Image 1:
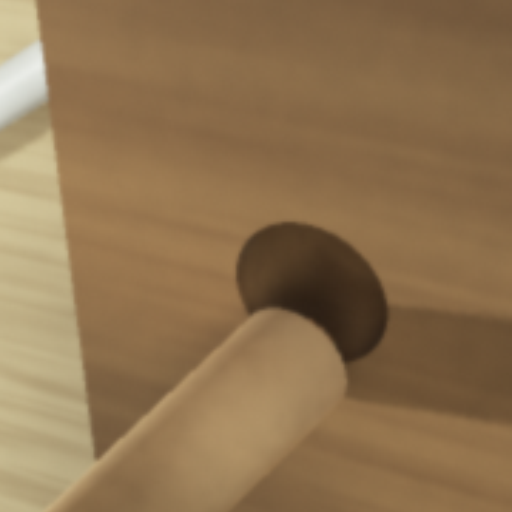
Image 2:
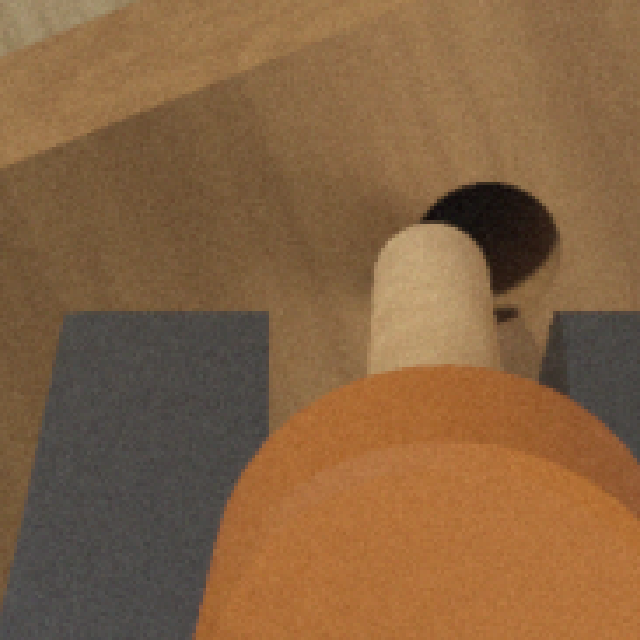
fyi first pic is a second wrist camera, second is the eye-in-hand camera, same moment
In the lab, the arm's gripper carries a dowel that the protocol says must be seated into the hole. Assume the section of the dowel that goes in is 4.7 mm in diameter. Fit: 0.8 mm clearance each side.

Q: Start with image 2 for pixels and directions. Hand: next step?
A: Tilt the dowel's tail end 2.1° to the right and 6.4° away from the viewer, pivoting on its tip. Move the dowel 2.4 mm to the right. Then slide it straight in.
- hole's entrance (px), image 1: [310, 294]
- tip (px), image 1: [304, 350]
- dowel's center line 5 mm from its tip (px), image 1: [224, 427]
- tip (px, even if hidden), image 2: [430, 275]
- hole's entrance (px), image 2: [485, 254]
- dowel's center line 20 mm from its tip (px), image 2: [436, 422]
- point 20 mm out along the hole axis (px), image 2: [540, 451]
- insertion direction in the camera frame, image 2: [0.00, -0.43, 0.90]
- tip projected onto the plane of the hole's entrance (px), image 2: [430, 272]
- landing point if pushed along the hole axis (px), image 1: [309, 345]
